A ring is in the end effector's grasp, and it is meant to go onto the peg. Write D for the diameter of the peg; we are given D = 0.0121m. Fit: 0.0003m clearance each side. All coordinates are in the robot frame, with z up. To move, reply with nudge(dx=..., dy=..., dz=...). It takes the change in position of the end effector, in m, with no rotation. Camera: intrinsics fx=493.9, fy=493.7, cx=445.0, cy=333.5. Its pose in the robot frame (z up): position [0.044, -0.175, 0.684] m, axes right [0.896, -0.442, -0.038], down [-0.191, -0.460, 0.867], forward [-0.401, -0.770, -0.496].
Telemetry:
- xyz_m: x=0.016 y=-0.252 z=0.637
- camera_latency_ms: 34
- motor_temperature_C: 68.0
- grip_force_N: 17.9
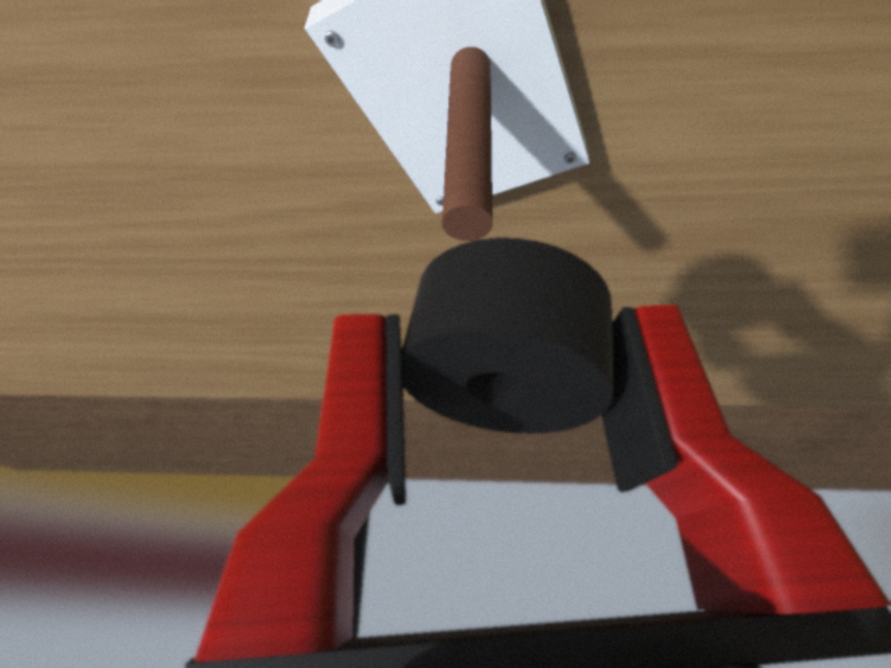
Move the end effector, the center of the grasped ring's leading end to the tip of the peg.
nudge(dx=-0.011, dy=-0.002, dz=-0.026)
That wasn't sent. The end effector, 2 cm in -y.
nudge(dx=0.000, dy=-0.020, dz=0.000)
